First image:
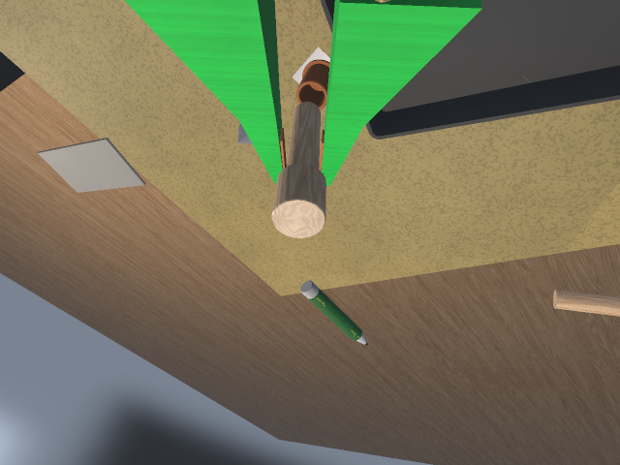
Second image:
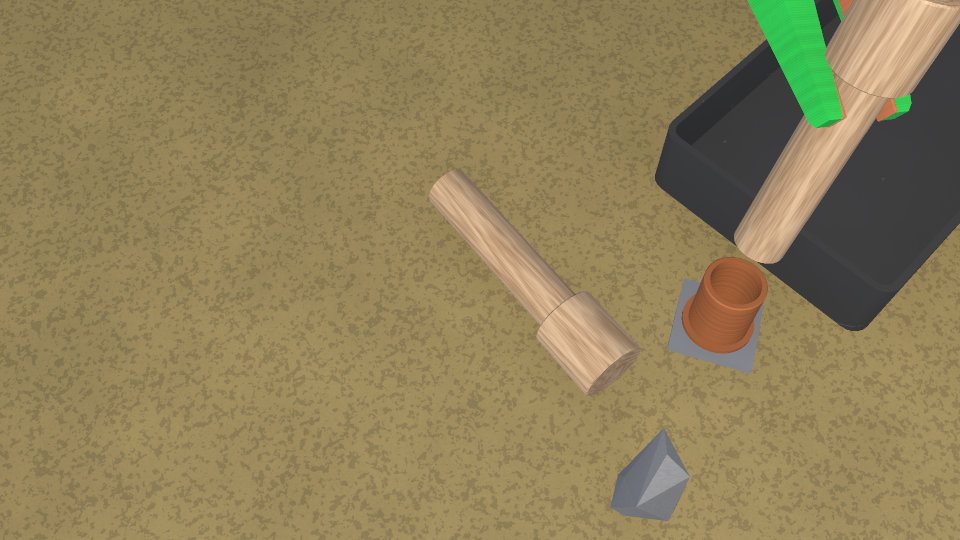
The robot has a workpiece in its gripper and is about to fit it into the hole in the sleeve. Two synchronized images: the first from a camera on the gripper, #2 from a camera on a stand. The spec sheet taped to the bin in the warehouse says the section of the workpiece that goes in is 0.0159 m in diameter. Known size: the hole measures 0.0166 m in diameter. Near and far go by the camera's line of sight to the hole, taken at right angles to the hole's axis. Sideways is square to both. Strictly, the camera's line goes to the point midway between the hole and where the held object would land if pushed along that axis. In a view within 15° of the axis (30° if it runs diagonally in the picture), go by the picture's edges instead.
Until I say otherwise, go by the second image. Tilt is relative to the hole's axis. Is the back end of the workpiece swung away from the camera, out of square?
Yes
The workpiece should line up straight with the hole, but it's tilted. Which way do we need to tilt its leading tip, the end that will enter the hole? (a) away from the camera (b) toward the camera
a
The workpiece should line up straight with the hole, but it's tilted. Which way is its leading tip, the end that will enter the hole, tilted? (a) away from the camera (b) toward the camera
b
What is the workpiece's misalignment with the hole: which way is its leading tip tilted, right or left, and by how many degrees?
Left, 5 degrees
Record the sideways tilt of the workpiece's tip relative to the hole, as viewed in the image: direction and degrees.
Left, 5°
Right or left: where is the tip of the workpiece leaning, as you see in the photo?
left
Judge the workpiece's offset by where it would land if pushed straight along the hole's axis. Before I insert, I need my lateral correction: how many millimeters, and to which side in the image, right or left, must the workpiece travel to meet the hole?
1.2 mm, left
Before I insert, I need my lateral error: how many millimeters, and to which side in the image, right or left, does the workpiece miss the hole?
1.2 mm, right
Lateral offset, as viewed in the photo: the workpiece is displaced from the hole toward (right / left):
Right
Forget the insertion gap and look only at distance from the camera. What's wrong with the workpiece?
Too far from the camera.
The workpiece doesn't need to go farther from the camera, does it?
No, it doesn't.
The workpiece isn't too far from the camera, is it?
Yes, it is.
